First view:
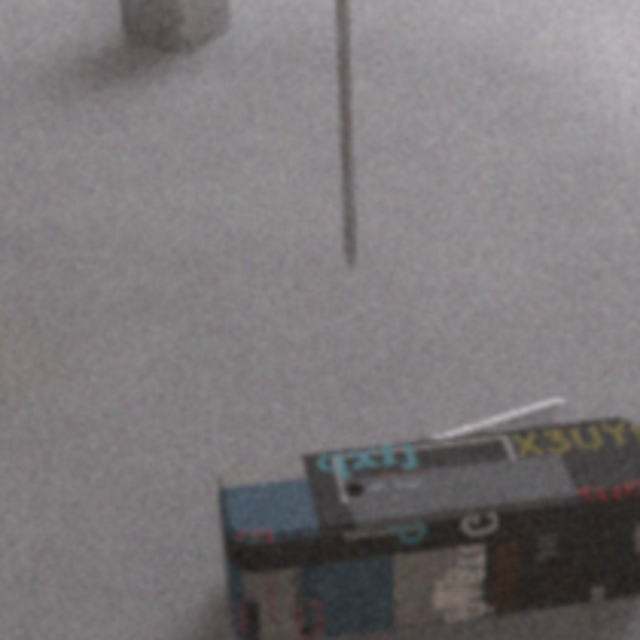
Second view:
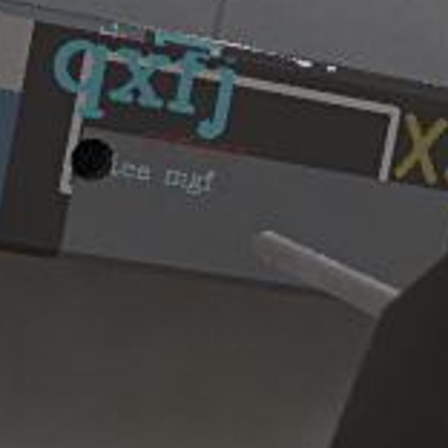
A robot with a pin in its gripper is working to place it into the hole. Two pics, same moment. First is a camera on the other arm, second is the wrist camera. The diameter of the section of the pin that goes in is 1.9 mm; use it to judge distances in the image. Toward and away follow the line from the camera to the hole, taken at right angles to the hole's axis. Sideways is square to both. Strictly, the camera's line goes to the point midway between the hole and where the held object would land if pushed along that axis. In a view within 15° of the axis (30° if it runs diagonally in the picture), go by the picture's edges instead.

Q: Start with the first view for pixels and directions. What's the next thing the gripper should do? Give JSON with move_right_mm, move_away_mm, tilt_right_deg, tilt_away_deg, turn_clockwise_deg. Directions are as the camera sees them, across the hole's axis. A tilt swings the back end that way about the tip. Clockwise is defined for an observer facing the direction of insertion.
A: {"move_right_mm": -0.6, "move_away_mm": 0.3, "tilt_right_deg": 0, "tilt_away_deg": 0, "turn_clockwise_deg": 0}
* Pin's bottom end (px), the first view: [351, 270]
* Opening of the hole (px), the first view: [354, 489]
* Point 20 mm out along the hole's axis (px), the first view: [351, 385]
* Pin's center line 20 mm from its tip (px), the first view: [347, 145]
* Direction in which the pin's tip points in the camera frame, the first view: [0.02, 0.81, 0.58]
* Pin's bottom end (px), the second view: [252, 238]
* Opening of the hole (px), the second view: [92, 160]
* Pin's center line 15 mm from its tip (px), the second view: [329, 275]
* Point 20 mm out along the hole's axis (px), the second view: [160, 191]
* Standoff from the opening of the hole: 40.5 mm
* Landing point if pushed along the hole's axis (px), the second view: [97, 165]
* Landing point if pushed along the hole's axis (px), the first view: [358, 490]
